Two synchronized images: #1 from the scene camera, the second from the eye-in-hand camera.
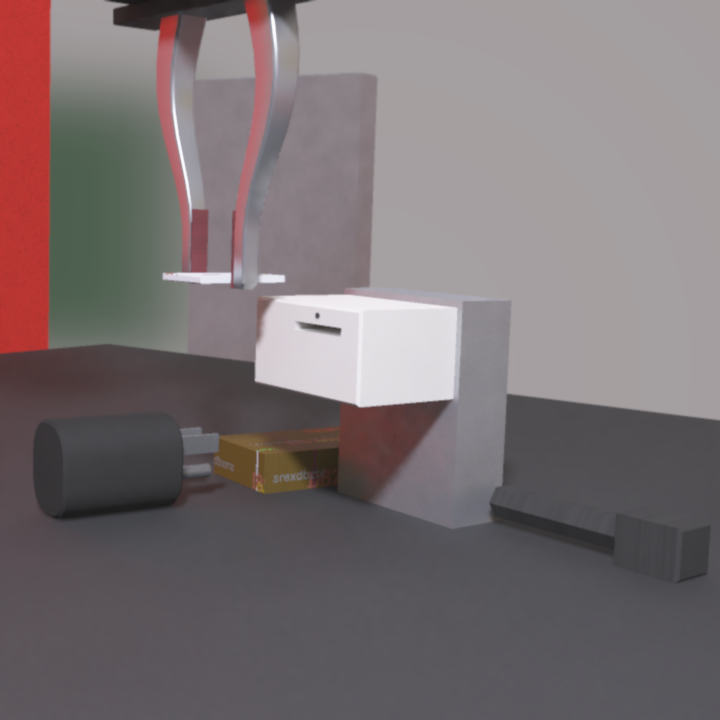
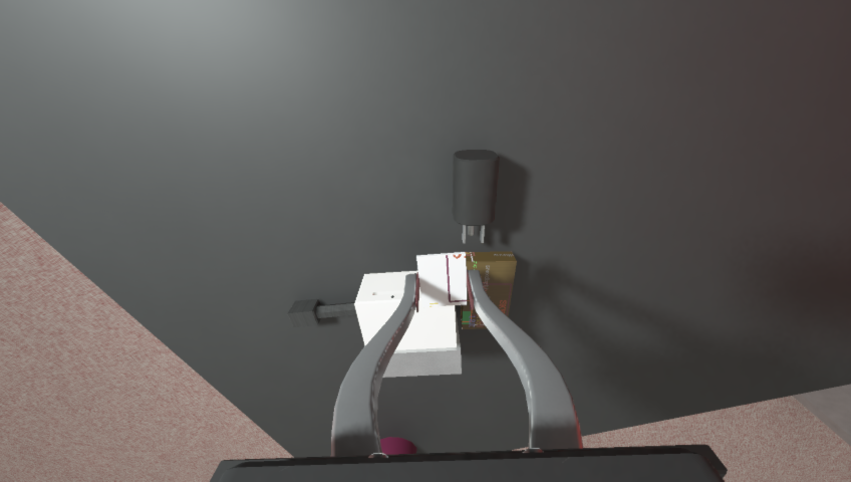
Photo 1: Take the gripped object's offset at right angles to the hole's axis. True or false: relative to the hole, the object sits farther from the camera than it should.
True
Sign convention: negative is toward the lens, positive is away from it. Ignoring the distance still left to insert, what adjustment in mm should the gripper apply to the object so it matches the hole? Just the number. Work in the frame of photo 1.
-28.4
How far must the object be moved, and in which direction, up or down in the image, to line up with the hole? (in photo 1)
17.2 mm down
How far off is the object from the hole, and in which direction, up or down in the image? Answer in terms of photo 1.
17.2 mm up
